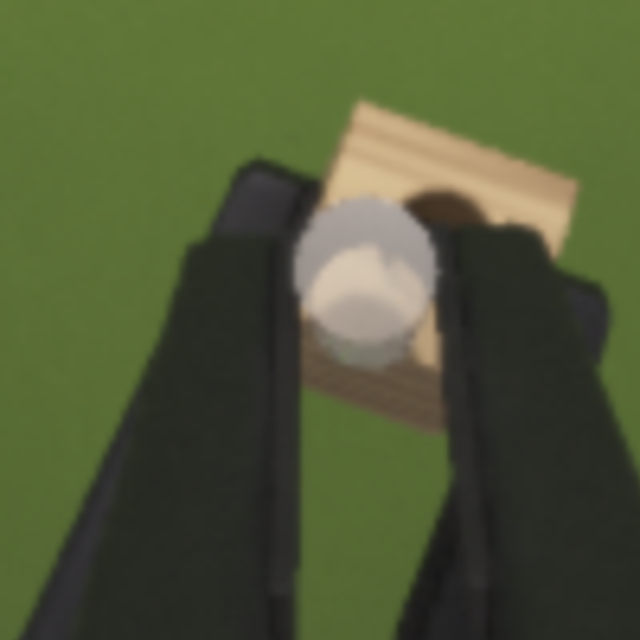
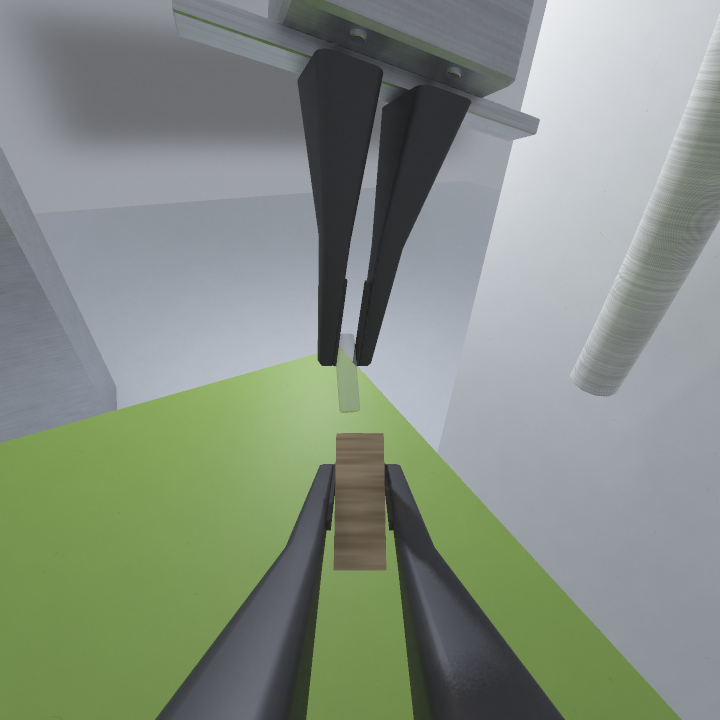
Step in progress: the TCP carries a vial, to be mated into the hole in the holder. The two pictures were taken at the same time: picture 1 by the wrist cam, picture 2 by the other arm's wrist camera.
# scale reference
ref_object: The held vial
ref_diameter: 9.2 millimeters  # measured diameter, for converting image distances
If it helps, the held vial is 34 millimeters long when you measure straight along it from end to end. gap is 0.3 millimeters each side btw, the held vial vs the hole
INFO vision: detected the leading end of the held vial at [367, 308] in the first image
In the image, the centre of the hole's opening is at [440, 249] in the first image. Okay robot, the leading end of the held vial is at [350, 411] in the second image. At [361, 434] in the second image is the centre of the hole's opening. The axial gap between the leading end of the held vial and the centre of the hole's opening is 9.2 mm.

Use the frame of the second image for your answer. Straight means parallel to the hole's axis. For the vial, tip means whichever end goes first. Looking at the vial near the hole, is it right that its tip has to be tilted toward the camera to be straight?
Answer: Yes
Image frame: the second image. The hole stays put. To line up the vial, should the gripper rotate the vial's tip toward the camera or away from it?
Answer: Rotate the tip 4° toward the camera.
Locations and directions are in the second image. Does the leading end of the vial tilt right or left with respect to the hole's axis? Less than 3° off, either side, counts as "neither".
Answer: Right
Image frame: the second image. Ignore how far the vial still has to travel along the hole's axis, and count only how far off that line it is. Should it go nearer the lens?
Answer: No
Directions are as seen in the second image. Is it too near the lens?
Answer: Yes
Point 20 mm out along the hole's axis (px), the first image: [475, 213]
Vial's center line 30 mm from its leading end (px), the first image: [366, 274]
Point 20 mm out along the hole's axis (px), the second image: [360, 391]
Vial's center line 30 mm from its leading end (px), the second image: [344, 345]
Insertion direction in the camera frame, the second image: [0.00, 0.95, -0.31]
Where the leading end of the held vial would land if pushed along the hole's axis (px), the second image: [349, 433]
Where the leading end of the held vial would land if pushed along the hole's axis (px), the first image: [356, 321]
